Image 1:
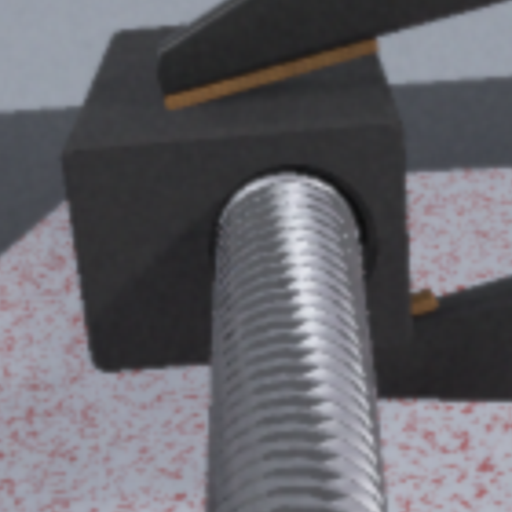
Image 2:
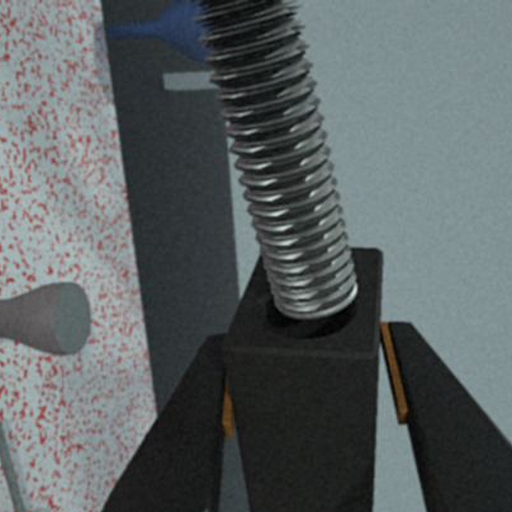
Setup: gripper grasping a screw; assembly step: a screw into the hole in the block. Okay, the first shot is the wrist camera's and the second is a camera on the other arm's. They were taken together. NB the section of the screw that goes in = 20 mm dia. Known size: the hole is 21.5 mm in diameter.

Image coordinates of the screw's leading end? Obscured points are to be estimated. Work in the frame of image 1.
[287, 236]
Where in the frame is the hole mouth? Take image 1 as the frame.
[293, 248]
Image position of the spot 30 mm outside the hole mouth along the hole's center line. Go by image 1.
[298, 321]
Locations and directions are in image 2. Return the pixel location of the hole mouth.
[306, 307]
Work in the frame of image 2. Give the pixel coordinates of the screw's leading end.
[317, 296]
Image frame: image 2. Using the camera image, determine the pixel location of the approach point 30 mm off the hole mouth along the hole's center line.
[299, 187]
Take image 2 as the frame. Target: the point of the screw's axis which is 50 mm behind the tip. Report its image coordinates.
[261, 73]
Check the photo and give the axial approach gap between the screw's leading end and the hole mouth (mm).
2.7 mm
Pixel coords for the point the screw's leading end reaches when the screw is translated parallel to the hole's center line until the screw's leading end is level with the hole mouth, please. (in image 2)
[317, 306]
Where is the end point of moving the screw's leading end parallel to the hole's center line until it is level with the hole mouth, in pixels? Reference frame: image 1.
[286, 230]
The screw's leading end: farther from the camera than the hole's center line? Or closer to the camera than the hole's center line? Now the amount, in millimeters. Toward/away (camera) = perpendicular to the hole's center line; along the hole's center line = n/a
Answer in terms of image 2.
farther, 0.4 mm
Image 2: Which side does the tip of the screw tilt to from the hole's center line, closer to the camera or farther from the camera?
closer
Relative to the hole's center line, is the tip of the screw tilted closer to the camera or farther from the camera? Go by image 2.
closer
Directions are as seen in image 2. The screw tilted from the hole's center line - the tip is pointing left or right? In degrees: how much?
right, 10°
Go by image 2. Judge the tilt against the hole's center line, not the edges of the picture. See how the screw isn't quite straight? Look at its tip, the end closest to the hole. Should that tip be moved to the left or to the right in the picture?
Left
